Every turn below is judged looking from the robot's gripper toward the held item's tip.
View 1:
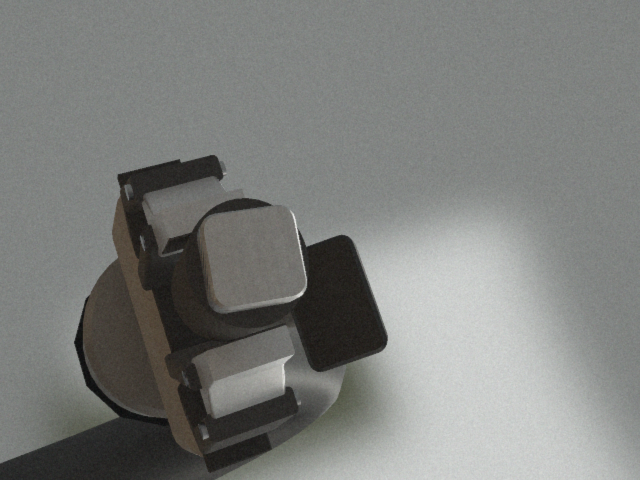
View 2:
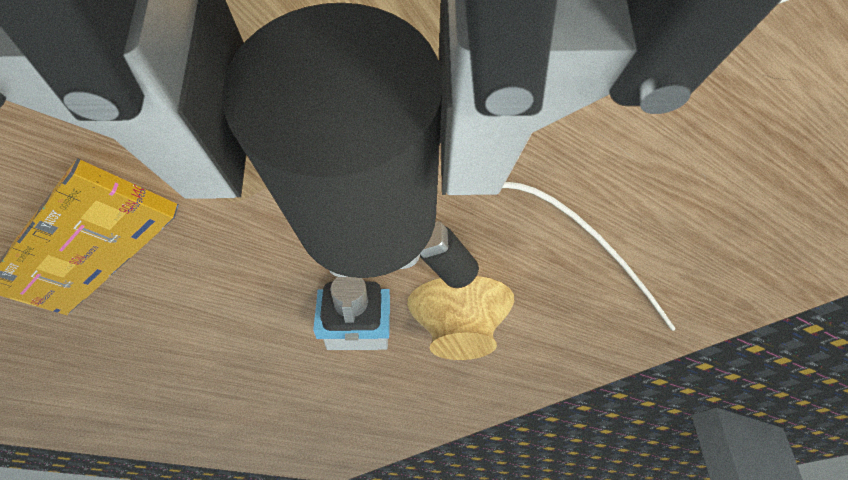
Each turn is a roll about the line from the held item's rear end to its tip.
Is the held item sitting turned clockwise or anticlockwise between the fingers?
anticlockwise
